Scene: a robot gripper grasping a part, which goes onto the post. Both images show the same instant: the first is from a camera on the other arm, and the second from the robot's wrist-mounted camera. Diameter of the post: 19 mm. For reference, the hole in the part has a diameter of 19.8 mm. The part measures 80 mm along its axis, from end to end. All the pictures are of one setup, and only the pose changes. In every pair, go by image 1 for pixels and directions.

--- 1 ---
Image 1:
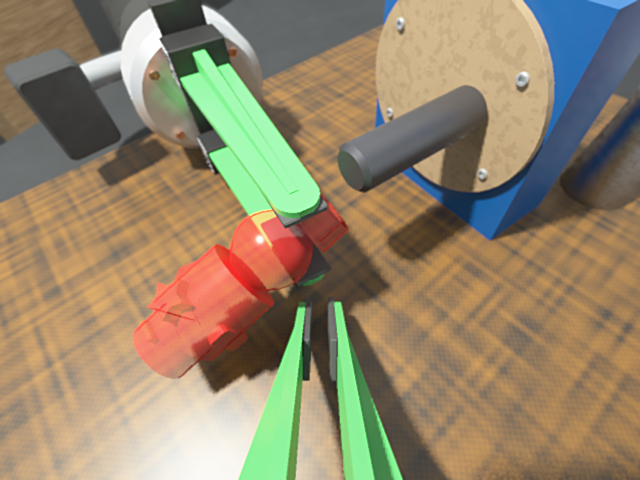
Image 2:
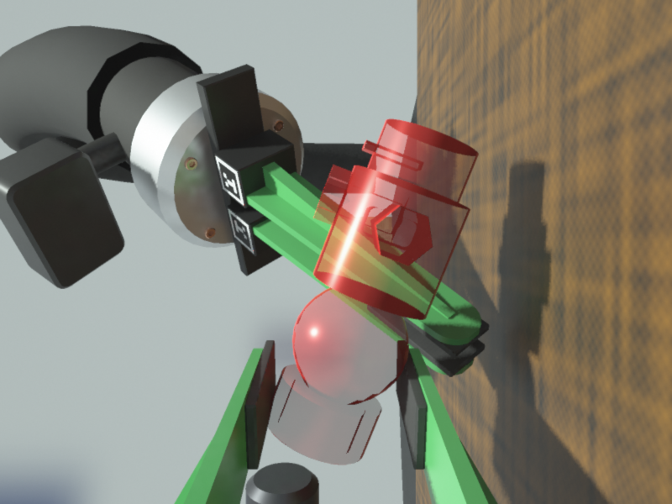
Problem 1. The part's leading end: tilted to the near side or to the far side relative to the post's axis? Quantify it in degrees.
16° to the near side
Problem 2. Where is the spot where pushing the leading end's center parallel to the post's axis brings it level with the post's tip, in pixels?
(349,188)

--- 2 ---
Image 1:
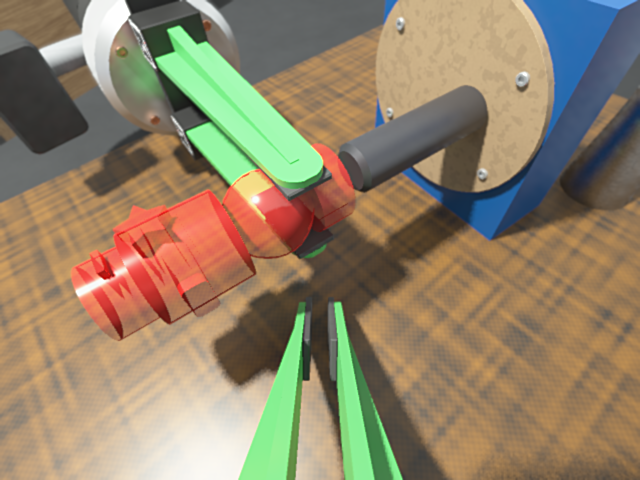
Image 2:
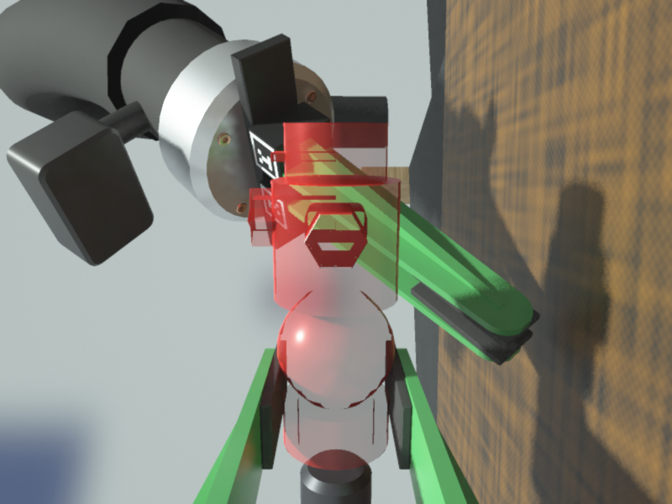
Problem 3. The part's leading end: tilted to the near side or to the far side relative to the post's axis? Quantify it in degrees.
0°
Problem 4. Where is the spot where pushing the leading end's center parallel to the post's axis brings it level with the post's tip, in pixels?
(350,171)

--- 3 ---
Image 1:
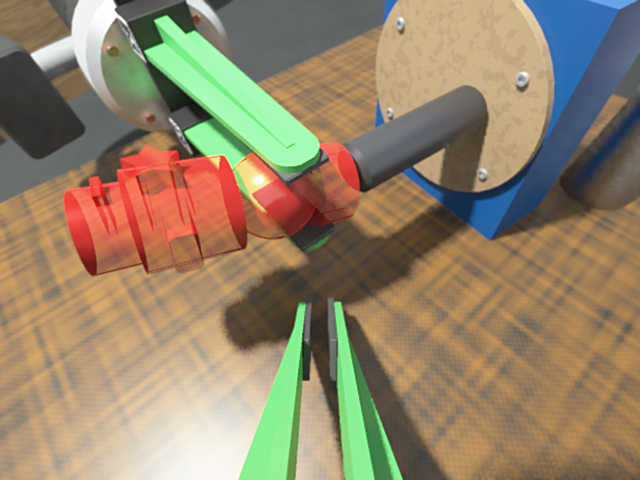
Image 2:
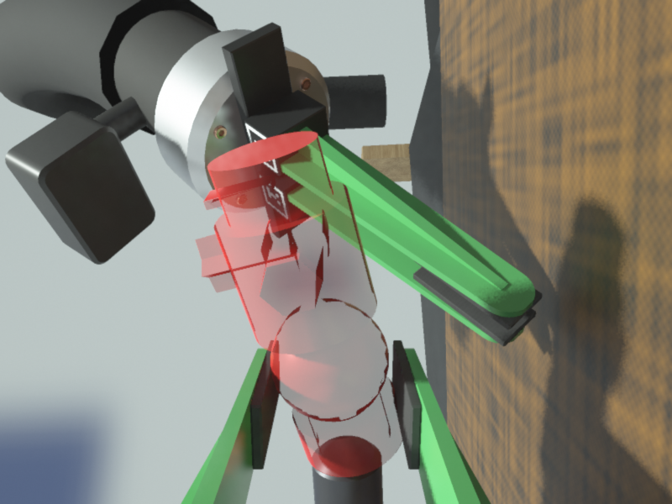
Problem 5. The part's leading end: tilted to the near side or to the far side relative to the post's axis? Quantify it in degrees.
3° to the far side
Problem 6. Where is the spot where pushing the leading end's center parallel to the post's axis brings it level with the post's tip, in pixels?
(349,175)

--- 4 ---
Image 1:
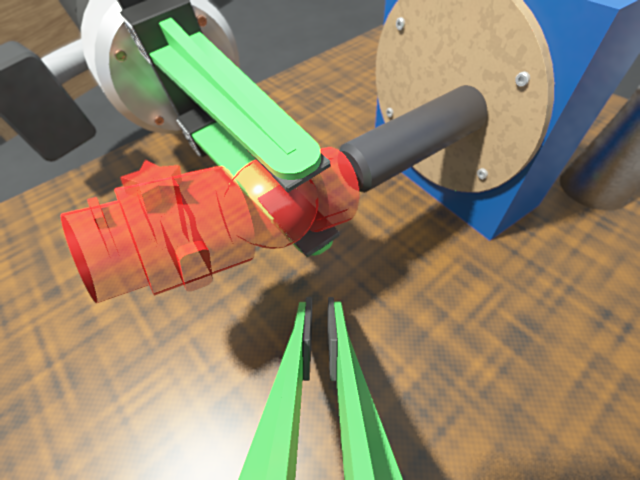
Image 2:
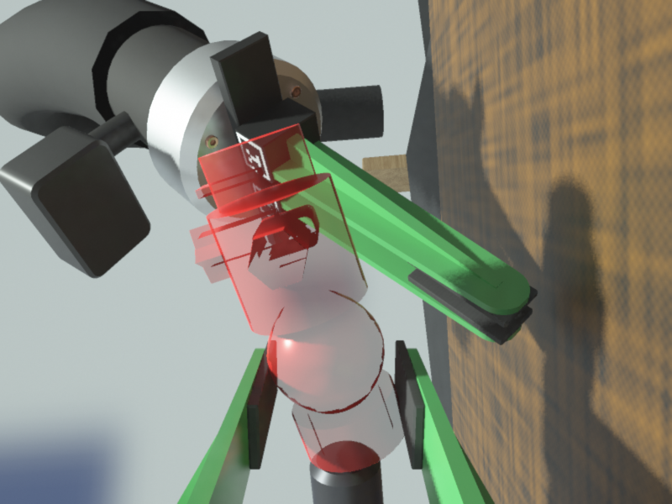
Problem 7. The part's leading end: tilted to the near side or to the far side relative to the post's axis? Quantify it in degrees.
9° to the far side
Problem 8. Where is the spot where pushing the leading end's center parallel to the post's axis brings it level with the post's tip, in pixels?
(349,178)
